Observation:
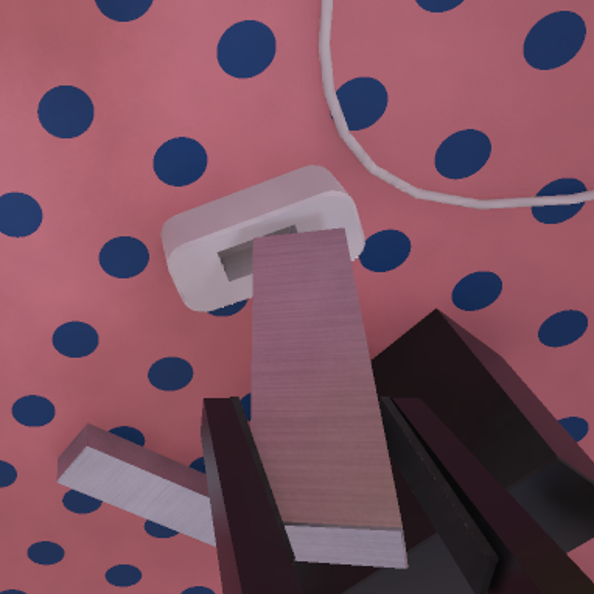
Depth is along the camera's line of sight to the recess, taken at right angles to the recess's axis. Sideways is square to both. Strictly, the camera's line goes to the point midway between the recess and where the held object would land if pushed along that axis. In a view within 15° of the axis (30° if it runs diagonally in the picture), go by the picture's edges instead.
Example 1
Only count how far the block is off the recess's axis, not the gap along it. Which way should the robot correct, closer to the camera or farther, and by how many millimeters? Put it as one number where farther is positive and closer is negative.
+6.8 mm
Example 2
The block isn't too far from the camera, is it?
No, it isn't.
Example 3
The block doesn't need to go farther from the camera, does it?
Yes, it does.
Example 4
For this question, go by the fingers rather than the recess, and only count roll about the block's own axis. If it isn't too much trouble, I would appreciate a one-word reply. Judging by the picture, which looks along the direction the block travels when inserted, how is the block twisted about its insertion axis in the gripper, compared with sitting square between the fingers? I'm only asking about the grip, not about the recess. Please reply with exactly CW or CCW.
CCW
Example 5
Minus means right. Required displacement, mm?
10.8 mm
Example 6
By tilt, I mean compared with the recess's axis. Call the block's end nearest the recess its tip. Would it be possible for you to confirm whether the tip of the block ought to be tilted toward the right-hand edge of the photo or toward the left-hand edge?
It ought to be tilted toward the left-hand edge.
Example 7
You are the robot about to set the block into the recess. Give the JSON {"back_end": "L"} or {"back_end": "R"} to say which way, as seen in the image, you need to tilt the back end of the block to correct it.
{"back_end": "R"}
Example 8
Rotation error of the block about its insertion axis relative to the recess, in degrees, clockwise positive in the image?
+6.2
